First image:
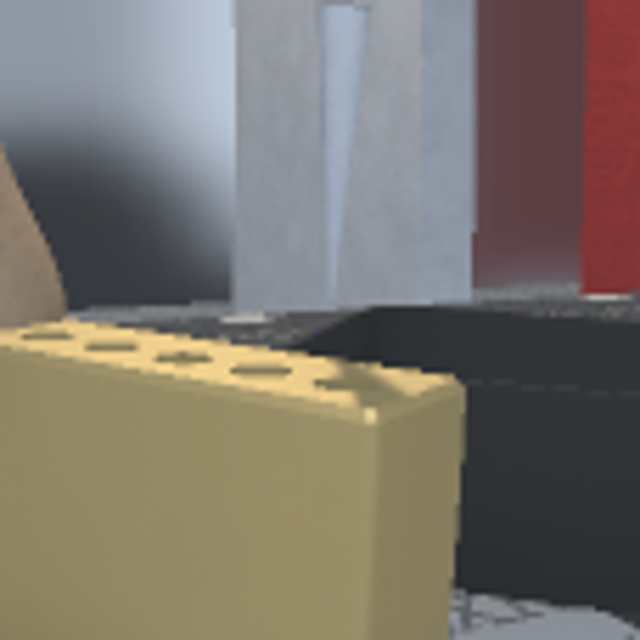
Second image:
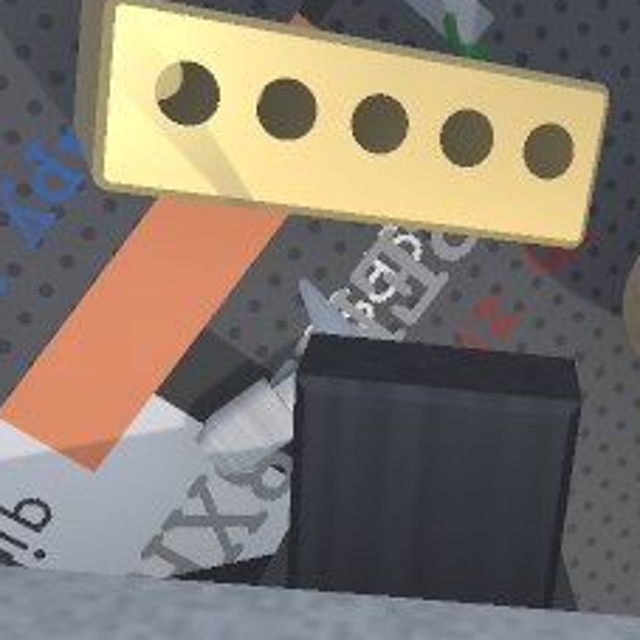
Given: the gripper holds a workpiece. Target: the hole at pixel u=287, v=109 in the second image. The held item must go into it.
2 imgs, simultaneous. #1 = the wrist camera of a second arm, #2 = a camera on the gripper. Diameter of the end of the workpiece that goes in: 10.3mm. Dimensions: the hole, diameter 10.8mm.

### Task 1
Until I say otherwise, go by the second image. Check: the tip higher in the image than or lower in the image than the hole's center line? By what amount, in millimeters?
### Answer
Lower, 29.5 mm

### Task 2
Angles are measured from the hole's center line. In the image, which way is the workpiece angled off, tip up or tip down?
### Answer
Tip up

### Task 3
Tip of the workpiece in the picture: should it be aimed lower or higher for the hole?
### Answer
lower
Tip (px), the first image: [328, 300]
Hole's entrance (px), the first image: [260, 370]
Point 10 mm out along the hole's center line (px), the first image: [261, 312]
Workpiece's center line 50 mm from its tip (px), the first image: [343, 36]
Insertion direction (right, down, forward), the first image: [0.01, 0.99, 0.17]
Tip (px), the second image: [304, 284]
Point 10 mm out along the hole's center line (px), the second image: [298, 114]
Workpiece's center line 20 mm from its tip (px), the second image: [328, 323]
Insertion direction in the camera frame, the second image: [-0.38, -0.32, 0.87]
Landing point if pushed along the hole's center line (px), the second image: [294, 274]
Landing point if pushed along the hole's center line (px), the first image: [327, 343]

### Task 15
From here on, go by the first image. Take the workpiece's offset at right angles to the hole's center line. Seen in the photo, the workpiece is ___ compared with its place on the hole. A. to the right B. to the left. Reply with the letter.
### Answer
A

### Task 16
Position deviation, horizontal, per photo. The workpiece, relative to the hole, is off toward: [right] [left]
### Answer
Right

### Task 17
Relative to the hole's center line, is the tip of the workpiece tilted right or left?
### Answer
Left

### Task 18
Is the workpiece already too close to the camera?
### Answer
No

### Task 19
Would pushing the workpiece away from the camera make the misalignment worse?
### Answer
Yes
